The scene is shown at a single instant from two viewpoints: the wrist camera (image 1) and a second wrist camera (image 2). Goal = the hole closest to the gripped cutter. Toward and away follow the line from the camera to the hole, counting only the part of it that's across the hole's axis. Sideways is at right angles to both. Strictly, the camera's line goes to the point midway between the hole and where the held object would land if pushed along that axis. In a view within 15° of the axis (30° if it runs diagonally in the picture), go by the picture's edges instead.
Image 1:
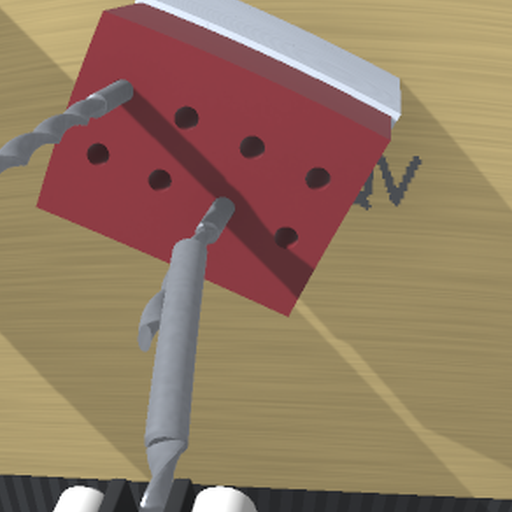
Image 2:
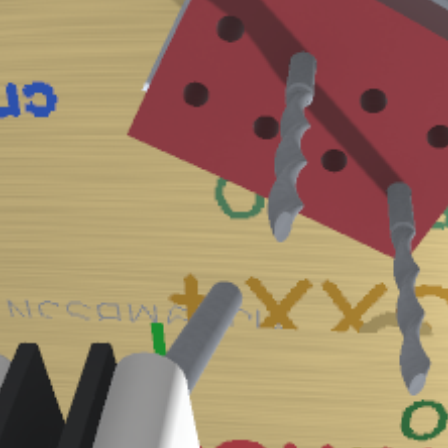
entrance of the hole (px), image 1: (252, 147)
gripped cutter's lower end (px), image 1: (190, 250)
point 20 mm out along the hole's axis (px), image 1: (226, 183)
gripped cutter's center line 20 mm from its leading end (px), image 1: (172, 386)
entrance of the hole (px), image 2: (266, 127)
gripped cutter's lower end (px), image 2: (226, 296)
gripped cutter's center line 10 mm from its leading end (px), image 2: (203, 333)
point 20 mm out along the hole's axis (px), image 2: (253, 192)
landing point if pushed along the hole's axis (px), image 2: (260, 125)
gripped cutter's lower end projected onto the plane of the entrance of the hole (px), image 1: (257, 149)
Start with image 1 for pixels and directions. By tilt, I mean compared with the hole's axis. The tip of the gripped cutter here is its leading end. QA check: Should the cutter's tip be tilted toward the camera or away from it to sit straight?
The tip should be tilted 9° away from the camera.
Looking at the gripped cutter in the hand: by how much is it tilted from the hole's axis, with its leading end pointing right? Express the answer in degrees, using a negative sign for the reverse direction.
-15
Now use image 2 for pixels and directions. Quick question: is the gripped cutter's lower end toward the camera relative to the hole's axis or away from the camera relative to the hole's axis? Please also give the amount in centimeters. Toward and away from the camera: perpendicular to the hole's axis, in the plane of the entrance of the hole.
0.01 cm toward
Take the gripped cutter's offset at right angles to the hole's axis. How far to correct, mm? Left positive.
-1.0 mm
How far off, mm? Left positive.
1.0 mm
